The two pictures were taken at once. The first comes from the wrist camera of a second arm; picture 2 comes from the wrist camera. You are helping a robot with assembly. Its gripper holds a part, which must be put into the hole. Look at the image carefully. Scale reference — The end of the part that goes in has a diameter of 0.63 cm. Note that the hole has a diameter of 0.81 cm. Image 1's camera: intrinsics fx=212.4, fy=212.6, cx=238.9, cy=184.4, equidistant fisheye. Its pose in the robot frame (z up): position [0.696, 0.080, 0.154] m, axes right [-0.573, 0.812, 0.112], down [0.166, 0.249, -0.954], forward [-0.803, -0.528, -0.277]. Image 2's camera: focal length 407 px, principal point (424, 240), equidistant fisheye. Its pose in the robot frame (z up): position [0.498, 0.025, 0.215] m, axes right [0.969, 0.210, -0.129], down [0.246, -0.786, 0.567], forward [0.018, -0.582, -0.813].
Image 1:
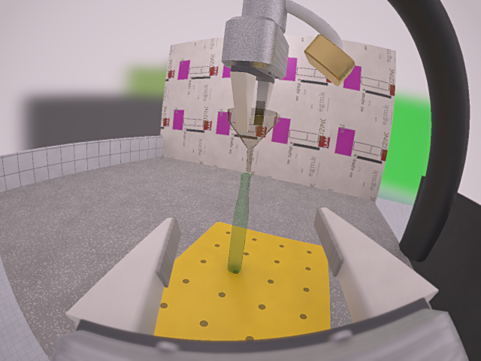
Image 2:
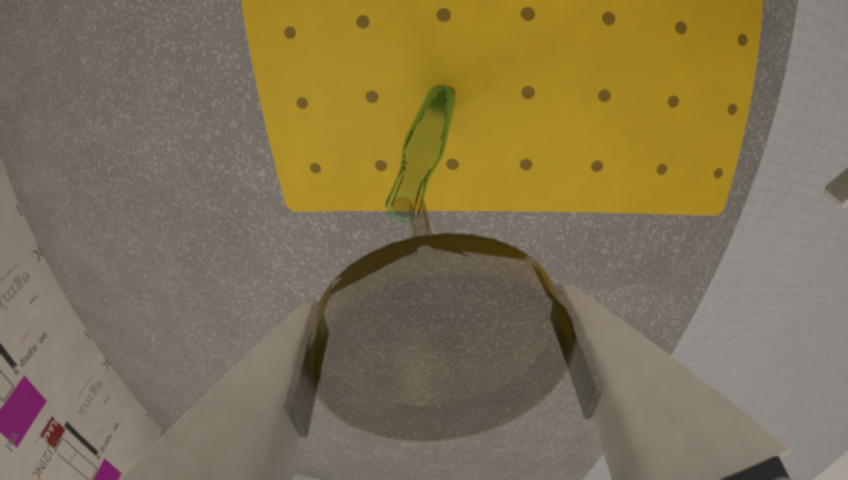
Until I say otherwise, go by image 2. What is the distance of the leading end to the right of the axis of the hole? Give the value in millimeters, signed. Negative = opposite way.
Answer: 4.1

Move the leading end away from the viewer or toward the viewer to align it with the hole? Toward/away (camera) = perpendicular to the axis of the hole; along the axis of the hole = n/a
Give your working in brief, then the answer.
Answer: Image 2: leading end at (417, 203), hole at (402, 207)
Image 1: leading end at (248, 171), hole at (246, 173)
Let g be the gap along the axis, d the offset away from image 2's camera, and s the offset to the right in image 2
s ≈ 4.1 mm
In image 2 it looks -2.4 mm out along the axis: 0.53 g + 0.85 d - 0.02 s = -2.4
In image 1 it looks 2.6 mm out along the axis: 0.97 g + 0.13 d - 0.18 s = 2.6
Solving: g = 4.2 mm, d = -5.3 mm
Answer: Away

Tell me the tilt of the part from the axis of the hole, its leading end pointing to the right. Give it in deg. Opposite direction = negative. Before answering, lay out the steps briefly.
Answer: Leading end at (417, 203)
50 mm back along its center line: (434, 311)
If it were straight, that would be at (385, 314)
The difference has a component of 45.4 px to the right
At about 4.49 px/mm, that's 45.4 / 4.49 = 10.1 mm
Its back end leans asin(10.1 / 50) = 12° that way, so its leading end points to the left
Answer: -12

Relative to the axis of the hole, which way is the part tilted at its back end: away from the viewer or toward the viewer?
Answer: Toward
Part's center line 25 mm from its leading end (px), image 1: (249, 150)
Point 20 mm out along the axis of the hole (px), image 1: (248, 156)
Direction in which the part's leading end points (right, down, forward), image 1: [-0.05, 0.88, 0.48]
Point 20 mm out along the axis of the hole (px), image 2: (391, 240)
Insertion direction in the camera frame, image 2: [0.13, -0.57, 0.81]
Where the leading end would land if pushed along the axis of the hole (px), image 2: (418, 197)
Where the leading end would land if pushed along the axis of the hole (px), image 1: (247, 175)

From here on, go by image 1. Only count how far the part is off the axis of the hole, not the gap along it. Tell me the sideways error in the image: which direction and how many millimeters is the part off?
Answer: Right, 2.0 mm
